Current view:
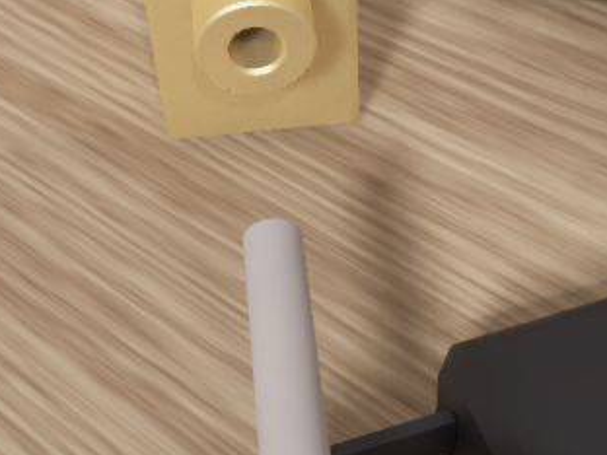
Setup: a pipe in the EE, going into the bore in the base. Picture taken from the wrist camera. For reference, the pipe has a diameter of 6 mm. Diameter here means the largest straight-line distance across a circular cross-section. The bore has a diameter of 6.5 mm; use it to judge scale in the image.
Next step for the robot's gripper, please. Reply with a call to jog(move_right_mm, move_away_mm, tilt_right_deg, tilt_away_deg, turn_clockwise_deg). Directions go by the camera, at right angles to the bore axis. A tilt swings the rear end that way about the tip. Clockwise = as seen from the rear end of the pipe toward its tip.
jog(0.1, 0.0, 0, 0, 0)
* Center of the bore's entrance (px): (255, 51)
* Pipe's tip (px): (272, 238)
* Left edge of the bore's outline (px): (228, 53)
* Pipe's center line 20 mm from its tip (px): (290, 410)
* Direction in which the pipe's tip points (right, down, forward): [-0.01, -0.69, 0.73]
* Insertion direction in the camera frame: [-0.01, -0.69, 0.73]
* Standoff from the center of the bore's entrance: 29.1 mm
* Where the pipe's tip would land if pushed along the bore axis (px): (254, 51)
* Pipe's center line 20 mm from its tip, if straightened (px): (289, 410)
